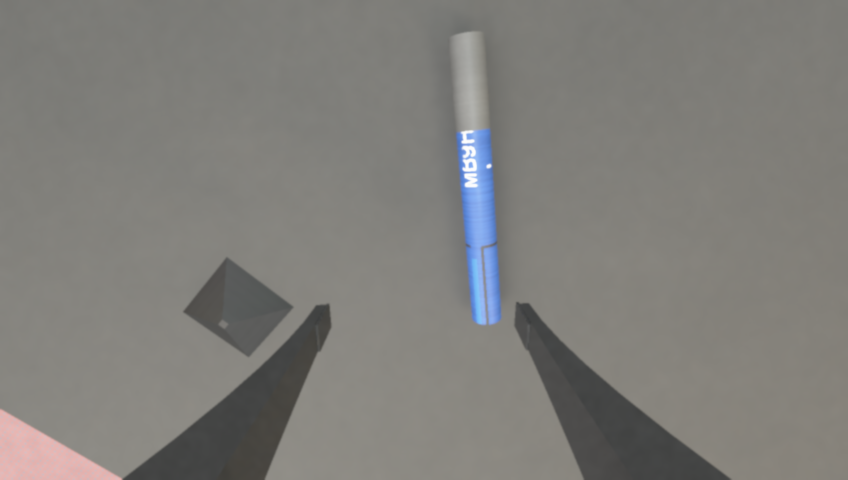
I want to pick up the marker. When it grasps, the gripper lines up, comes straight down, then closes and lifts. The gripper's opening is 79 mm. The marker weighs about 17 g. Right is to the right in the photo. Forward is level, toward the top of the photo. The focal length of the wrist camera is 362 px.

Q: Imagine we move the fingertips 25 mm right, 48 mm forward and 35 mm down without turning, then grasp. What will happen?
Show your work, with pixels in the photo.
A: Open fingertips: (392, 189) and (556, 188)
Their height above the table: 14 mm
Way in: clear.
The fingers overlap it by 2 mm from their tips.
They meet a corner or a slope.
That's too steep for friction to hold.
Answer: It slips out of the fingers as they lift.

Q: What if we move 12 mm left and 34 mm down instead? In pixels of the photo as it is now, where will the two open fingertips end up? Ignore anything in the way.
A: (323, 282) and (476, 281)
